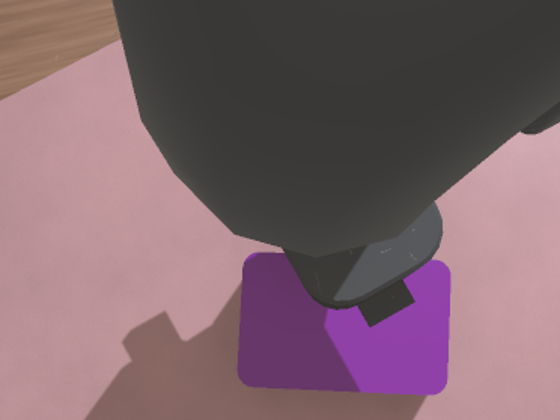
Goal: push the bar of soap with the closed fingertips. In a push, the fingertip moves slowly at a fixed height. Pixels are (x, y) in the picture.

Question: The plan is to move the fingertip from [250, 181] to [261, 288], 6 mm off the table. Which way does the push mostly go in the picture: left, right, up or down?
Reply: down

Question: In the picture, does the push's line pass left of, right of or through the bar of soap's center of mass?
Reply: Left of it

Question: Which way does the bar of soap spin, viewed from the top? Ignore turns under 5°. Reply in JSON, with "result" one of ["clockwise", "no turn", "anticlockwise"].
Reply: {"result": "anticlockwise"}
